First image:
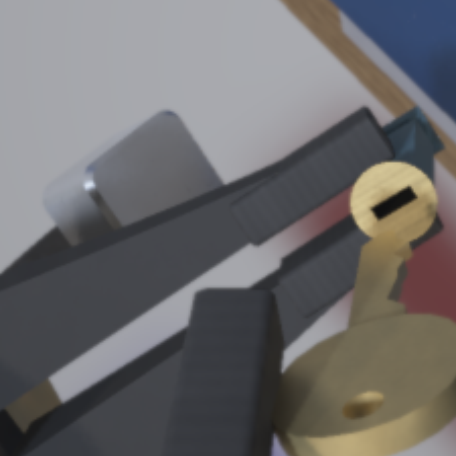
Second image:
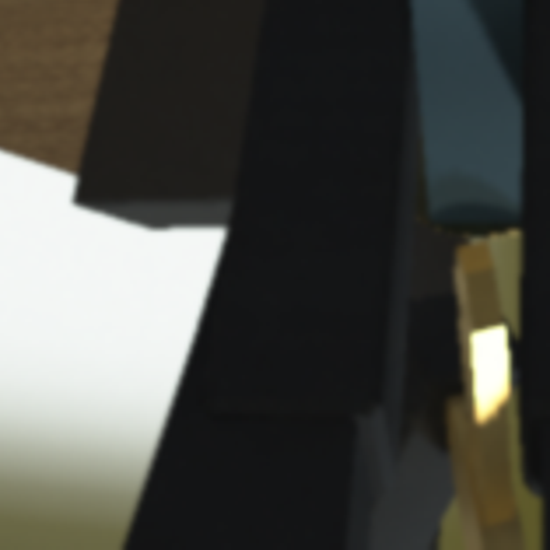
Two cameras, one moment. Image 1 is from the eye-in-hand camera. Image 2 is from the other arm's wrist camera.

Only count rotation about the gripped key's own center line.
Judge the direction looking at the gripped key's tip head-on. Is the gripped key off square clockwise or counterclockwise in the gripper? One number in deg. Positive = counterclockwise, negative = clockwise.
-16.0
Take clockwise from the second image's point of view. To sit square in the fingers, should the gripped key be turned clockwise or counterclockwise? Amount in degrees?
Counterclockwise, 16.0°
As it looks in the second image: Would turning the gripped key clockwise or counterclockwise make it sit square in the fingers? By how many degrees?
Counterclockwise, 16.0°
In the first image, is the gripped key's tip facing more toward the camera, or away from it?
Away
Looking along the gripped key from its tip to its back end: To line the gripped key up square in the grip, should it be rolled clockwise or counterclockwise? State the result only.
Counterclockwise
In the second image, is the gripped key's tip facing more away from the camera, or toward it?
Toward
